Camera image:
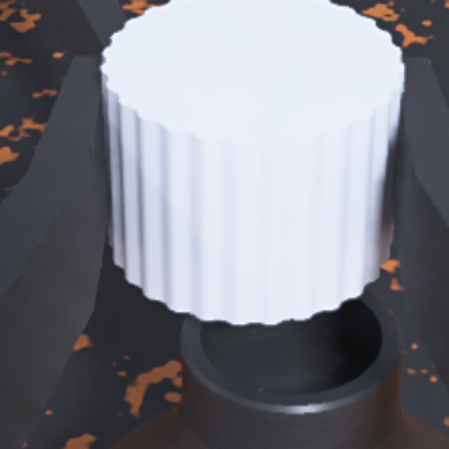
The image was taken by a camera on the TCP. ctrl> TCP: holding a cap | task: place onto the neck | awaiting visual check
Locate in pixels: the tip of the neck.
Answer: (291, 333)
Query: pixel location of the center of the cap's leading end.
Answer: (250, 231)
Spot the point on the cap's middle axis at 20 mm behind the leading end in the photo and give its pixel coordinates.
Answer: (252, 93)
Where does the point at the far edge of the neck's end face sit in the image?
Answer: (290, 269)
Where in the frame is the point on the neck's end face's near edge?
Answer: (292, 406)
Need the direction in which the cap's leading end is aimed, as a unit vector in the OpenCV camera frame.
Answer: [-0.01, 0.87, 0.49]
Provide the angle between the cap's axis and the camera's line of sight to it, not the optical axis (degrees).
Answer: 53°
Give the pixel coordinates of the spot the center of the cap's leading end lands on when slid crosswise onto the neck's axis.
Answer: (292, 241)
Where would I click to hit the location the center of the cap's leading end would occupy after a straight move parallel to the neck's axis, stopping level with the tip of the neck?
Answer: (250, 323)
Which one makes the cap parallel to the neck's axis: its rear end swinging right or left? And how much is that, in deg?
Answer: left, 1°
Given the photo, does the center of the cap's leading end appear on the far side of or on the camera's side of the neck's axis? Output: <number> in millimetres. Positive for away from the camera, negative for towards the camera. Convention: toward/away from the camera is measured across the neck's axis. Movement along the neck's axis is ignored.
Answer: 2.0
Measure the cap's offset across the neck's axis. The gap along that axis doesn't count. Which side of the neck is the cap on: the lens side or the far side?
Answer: the far side
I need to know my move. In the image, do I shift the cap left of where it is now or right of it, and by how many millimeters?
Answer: Right of it, 5.2 mm
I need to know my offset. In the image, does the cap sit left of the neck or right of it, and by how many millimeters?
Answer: Left of it, 5.2 mm
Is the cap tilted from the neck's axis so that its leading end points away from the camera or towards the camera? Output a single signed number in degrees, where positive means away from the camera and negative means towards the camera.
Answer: 2
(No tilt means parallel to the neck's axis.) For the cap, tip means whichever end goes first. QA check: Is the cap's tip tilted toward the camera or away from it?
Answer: The tip is tilted 2° away from the camera.
